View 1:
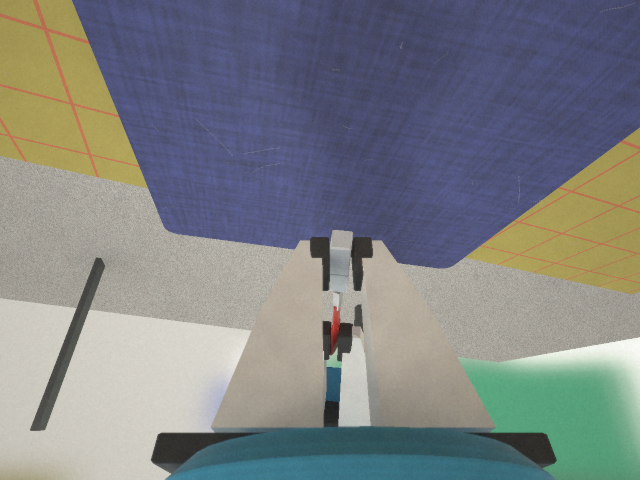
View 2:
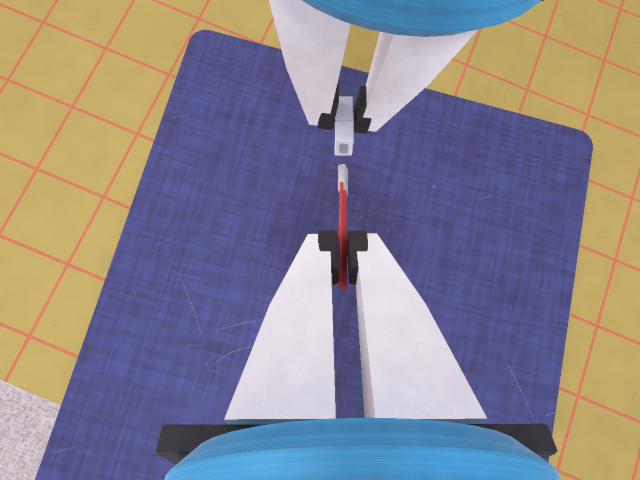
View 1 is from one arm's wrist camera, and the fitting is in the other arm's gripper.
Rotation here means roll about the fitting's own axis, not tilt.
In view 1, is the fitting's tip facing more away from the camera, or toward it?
Toward
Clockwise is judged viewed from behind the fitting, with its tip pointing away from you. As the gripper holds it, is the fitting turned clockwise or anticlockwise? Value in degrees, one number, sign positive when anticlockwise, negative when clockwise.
17
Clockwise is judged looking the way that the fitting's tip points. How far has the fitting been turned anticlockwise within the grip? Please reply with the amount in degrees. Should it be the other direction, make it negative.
17
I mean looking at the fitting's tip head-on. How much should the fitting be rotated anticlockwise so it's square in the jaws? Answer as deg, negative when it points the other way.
17
